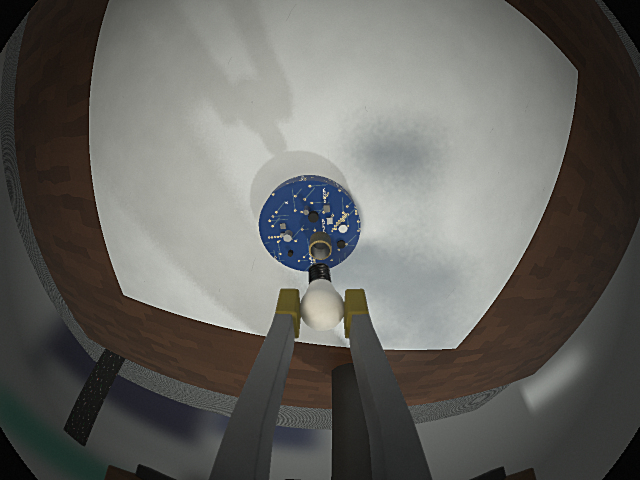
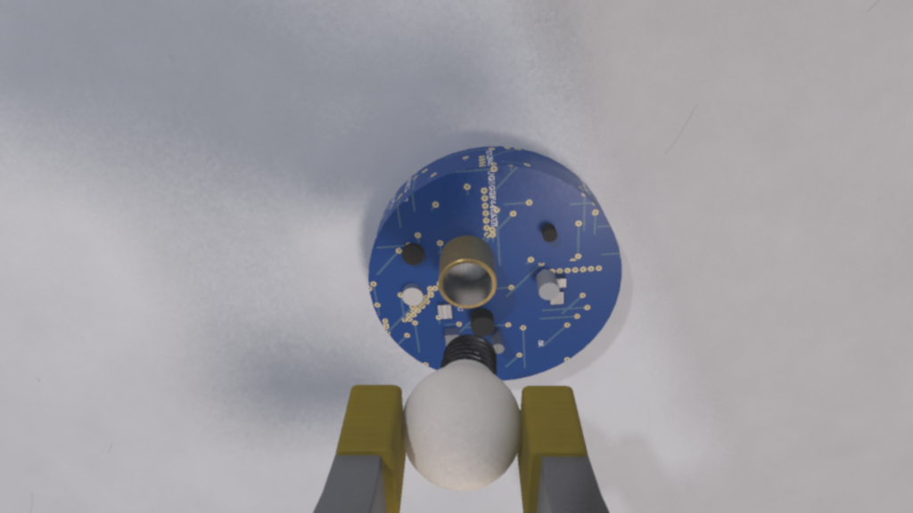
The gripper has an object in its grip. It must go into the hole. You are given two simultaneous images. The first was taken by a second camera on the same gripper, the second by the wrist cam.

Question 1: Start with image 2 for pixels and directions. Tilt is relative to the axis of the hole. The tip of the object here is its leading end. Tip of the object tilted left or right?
Right

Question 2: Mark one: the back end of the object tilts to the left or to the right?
left

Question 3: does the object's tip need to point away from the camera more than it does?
no

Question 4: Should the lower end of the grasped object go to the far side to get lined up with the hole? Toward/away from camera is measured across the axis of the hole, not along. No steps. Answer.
No
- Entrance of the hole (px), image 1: (320, 250)
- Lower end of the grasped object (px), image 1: (319, 269)
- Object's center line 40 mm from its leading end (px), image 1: (323, 324)
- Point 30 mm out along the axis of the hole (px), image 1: (319, 275)
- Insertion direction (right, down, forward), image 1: [0.01, -0.49, 0.87]
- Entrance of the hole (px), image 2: (467, 284)
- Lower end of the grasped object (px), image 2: (469, 357)
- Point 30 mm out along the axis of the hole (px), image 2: (468, 348)
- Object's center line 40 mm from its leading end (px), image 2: (457, 458)
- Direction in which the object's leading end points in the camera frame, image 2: [0.08, -0.32, 0.94]
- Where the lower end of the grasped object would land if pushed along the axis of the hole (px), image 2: (468, 295)
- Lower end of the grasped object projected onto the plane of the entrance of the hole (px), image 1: (319, 246)
